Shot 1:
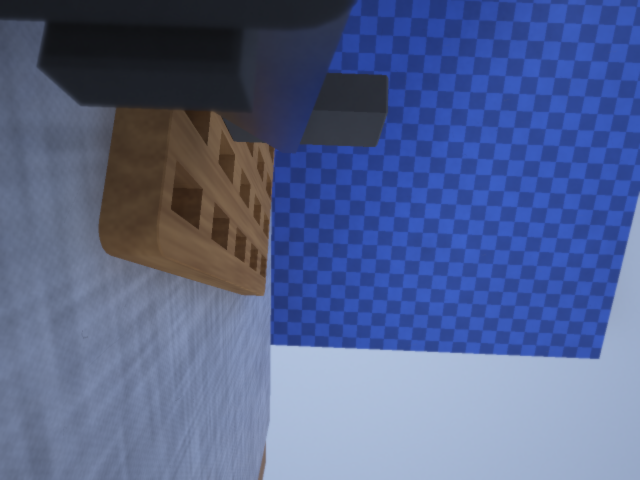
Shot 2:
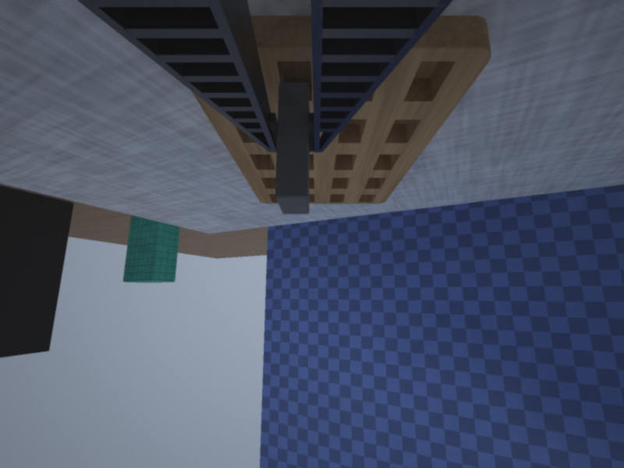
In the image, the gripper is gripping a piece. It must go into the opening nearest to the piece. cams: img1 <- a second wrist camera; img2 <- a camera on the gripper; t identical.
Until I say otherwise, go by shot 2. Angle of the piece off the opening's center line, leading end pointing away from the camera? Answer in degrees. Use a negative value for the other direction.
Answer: 0
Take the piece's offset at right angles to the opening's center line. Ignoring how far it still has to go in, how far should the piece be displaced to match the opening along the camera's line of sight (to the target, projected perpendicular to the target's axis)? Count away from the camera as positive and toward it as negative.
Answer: +1 mm
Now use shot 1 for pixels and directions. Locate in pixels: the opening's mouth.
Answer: (198, 108)
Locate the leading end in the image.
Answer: (226, 108)
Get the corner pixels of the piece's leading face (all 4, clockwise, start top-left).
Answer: (219, 71), (234, 110), (232, 139), (215, 105)
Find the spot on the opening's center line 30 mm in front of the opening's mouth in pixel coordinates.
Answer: (287, 111)
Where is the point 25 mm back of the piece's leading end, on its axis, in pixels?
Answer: (301, 110)
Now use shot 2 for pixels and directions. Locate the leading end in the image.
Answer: (295, 99)
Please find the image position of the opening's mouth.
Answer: (296, 83)
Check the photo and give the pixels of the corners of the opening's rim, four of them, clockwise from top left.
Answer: (276, 61), (311, 61), (312, 101), (283, 101)
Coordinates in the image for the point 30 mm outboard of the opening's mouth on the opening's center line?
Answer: (295, 140)
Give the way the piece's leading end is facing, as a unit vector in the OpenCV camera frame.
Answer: [0.00, -0.98, 0.19]
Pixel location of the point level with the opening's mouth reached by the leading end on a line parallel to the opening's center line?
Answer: (295, 81)
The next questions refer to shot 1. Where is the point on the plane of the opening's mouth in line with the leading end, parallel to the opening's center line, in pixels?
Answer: (197, 106)
